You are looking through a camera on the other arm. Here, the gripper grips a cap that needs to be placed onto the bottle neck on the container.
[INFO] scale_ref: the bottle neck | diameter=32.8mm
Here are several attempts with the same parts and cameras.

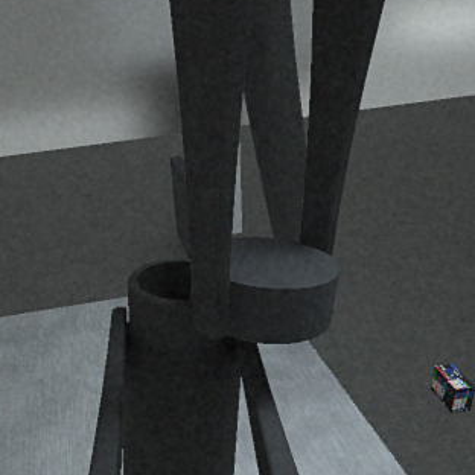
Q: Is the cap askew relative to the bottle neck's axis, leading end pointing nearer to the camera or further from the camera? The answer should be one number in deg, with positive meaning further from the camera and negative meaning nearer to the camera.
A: -3
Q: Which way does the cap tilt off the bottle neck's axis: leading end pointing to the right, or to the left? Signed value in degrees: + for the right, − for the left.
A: -2
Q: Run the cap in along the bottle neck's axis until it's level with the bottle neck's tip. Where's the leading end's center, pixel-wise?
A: [259, 315]

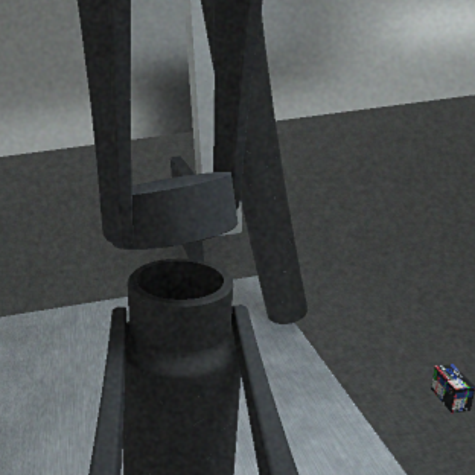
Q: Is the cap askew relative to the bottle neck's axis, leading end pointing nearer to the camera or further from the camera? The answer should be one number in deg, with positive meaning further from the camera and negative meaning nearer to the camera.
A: -11
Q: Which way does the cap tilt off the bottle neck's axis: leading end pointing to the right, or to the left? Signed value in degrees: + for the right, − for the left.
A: +10
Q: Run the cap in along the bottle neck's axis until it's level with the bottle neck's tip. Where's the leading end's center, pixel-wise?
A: [174, 282]
